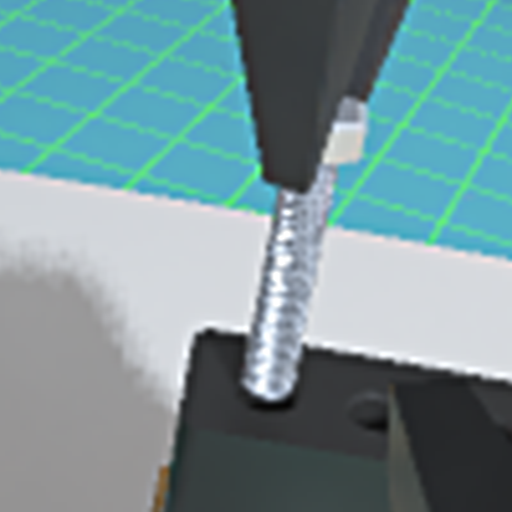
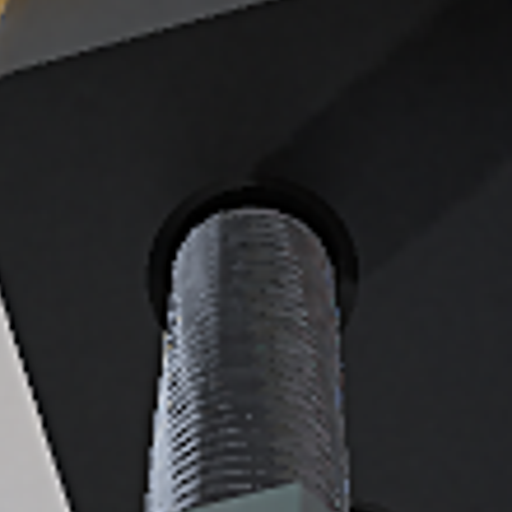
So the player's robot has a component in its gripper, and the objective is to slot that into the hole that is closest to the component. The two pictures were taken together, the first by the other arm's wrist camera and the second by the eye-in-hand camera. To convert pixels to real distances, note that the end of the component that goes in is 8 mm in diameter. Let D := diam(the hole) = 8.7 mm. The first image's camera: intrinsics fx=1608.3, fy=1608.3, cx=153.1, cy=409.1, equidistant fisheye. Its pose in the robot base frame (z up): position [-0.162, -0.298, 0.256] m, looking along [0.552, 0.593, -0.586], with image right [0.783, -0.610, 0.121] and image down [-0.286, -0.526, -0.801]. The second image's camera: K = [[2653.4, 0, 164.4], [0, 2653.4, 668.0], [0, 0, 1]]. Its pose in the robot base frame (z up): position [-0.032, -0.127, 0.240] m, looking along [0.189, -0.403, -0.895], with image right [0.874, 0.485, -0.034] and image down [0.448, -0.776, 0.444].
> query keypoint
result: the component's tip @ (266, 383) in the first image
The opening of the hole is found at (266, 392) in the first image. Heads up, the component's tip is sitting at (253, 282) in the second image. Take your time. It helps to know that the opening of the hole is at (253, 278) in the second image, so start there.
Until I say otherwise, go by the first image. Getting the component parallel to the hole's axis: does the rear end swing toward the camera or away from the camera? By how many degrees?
0°
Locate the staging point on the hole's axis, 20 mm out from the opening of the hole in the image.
(288, 282)
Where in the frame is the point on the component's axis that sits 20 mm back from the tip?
(289, 272)
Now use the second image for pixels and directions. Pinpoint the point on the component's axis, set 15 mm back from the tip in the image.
(250, 393)
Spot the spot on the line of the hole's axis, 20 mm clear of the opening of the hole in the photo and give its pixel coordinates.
(251, 427)
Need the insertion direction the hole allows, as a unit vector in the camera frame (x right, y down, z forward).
[0.03, -0.44, 0.90]
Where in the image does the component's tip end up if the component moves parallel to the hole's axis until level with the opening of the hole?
(253, 272)
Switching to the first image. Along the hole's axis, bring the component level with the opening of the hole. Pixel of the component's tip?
(265, 392)
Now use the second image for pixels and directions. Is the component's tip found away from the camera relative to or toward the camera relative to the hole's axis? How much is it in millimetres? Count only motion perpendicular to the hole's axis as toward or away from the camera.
Toward, 0.3 mm
